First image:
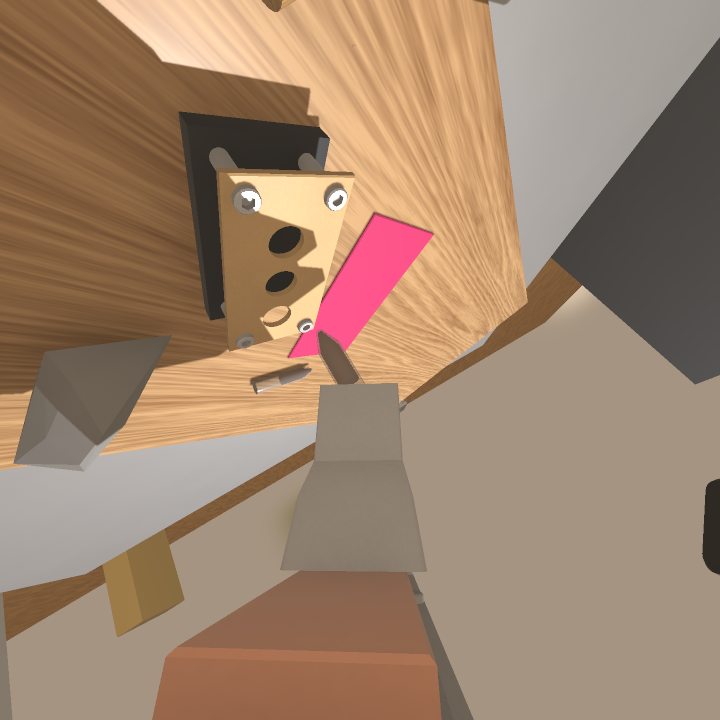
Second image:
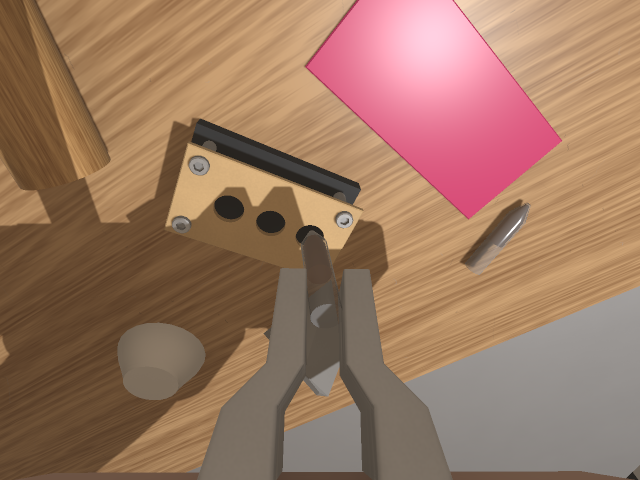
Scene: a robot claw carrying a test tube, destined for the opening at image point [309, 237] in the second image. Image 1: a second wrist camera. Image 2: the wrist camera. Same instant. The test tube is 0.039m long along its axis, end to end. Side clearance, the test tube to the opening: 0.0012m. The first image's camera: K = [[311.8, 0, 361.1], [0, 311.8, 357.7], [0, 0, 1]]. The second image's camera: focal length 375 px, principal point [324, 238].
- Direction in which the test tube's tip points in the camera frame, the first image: [-0.50, -0.80, 0.32]
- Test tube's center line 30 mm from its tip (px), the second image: [322, 292]
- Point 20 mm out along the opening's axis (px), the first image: [301, 358]
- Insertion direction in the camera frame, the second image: [-0.07, -0.54, 0.84]
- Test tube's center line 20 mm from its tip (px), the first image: [346, 377]
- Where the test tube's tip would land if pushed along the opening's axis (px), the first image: [302, 304]
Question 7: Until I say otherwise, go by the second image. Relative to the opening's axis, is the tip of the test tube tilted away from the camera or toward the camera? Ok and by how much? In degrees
Toward, 1°
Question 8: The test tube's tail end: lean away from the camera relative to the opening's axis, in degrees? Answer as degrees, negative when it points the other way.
1
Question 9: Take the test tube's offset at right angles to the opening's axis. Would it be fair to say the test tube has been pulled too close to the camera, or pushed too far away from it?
pulled
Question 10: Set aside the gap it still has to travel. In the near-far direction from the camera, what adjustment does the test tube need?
Move it farther from the camera.
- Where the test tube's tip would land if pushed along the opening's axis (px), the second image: [310, 213]
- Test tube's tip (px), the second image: [311, 233]
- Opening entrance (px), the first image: [277, 316]
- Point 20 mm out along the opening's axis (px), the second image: [312, 268]
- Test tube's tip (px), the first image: [319, 331]
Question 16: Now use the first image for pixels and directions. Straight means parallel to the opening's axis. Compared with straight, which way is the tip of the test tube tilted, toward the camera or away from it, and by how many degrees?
Toward the camera, 3°
